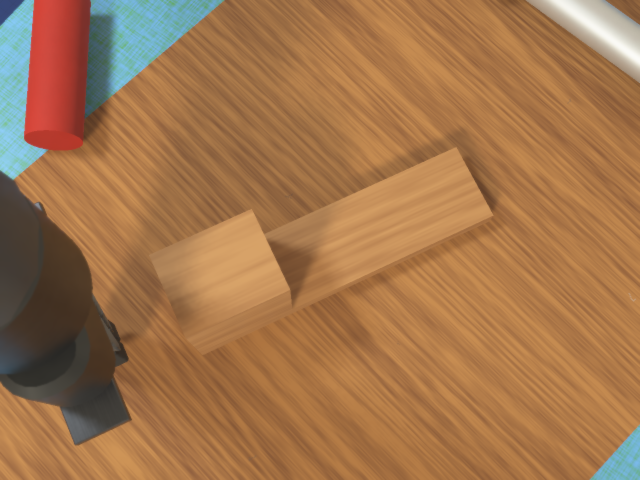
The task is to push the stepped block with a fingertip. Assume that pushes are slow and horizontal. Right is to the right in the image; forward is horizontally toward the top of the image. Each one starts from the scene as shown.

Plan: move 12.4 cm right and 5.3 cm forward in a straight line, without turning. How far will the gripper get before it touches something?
About 3.0 cm

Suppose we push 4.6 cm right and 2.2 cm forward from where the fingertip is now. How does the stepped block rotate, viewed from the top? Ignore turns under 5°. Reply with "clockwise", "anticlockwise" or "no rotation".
no rotation

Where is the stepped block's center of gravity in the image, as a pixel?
(273, 267)

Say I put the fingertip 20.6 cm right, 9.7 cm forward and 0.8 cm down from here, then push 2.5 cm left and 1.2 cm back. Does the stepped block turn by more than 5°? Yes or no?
No

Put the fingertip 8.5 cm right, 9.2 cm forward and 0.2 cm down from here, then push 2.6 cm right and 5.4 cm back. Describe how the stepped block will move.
It slides, and turns clockwise by about 35° (seen from above).

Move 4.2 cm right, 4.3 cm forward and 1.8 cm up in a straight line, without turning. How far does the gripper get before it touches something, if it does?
About 3.4 cm

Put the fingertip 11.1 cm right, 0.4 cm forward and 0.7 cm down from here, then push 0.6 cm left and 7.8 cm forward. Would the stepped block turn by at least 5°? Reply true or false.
true

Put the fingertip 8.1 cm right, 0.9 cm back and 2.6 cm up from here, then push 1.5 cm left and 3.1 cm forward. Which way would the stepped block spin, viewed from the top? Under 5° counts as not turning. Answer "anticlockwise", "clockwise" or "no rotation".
clockwise

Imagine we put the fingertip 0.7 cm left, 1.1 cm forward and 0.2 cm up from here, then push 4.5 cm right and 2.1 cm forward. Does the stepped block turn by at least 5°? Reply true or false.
false
